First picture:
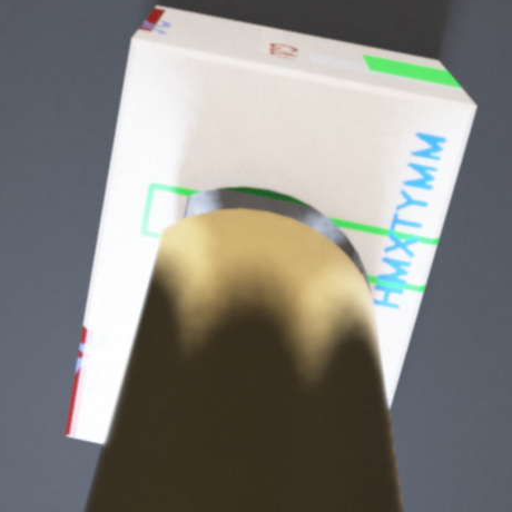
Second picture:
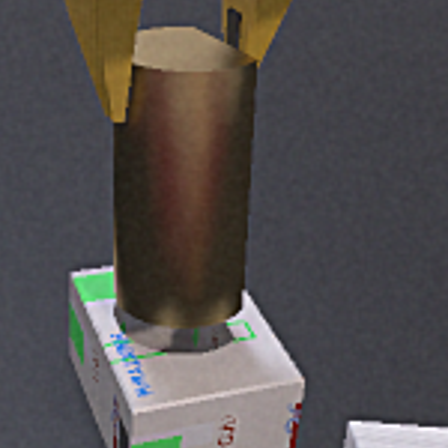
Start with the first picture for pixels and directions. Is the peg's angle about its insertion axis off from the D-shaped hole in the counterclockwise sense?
Yes.
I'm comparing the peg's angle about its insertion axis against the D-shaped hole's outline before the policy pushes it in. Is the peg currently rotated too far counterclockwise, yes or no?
Yes.
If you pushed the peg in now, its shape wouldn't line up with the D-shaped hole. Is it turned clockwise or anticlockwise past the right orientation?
It's turned anticlockwise past it.
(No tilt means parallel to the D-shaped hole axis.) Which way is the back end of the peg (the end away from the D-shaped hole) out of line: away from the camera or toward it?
Away from the camera
